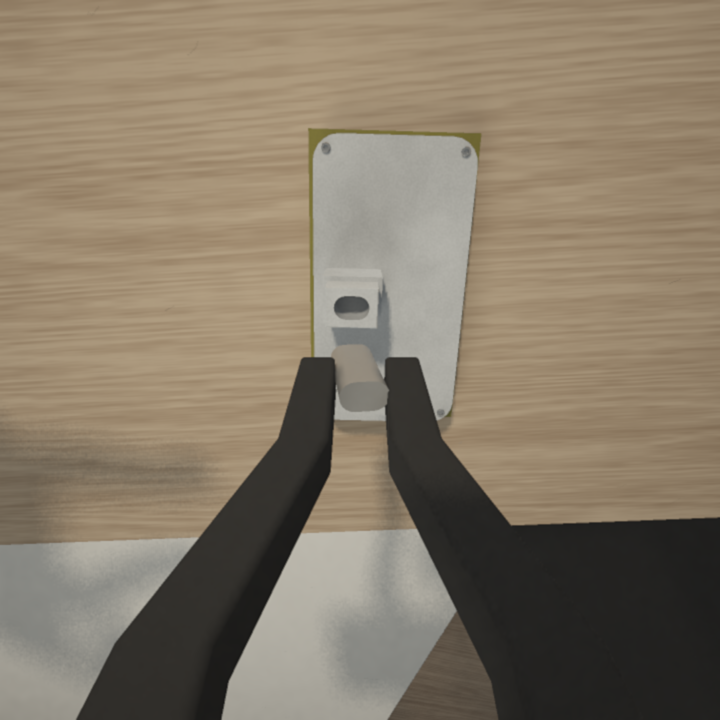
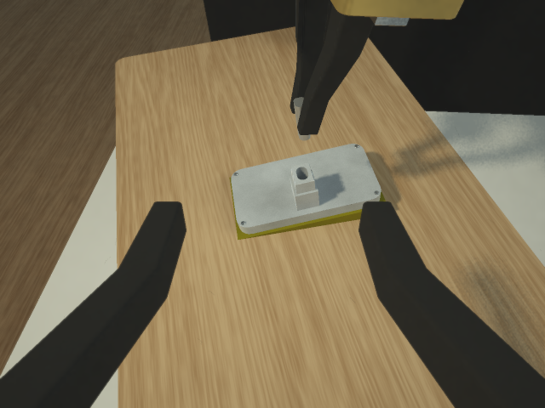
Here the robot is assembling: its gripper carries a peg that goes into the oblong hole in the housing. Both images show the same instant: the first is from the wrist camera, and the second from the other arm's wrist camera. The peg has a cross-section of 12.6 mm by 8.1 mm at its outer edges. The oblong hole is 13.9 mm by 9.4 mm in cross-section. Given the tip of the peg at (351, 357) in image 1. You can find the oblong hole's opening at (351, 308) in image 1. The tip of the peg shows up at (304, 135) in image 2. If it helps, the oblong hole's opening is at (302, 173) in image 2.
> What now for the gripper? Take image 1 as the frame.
Swing the peg's rear end 8° to the left, pivoting on its tip. Shift the peg 0.06 cm to the left and 0.53 cm toward the top of the picture. Then slide it straight in.
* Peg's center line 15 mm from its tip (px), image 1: (357, 375)
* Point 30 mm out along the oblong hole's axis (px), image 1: (350, 329)
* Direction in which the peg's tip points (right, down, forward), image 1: [-0.13, -0.35, 0.93]
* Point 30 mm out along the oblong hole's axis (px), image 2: (298, 148)
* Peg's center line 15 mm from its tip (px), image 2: (302, 118)
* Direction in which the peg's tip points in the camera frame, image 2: [0.16, 0.67, 0.73]
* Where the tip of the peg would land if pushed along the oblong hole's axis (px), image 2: (308, 171)
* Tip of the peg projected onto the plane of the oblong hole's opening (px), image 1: (353, 321)
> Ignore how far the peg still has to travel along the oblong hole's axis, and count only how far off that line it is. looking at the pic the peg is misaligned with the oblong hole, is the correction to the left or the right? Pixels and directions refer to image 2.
to the left
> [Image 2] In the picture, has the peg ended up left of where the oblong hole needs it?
No
